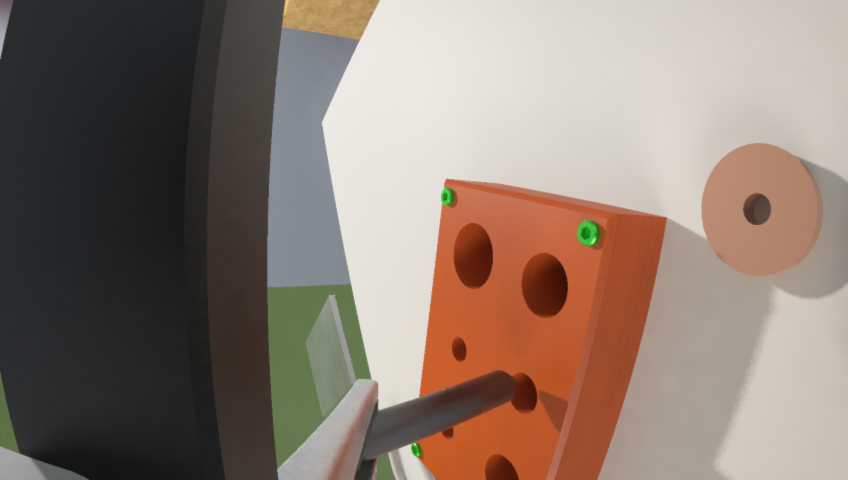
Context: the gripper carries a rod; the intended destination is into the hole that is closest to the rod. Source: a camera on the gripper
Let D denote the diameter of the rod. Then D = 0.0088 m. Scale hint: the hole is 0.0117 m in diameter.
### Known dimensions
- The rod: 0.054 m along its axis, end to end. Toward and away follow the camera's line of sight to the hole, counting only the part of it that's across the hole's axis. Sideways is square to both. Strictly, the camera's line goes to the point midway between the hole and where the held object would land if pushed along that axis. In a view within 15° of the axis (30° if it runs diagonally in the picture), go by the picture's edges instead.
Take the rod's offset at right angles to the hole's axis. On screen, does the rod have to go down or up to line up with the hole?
Down
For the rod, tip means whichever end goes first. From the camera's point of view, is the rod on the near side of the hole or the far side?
The near side.
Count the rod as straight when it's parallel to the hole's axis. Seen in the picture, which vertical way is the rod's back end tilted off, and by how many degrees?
Down, 6.1°
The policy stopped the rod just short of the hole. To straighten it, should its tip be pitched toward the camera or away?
Its tip should be pitched toward the camera.
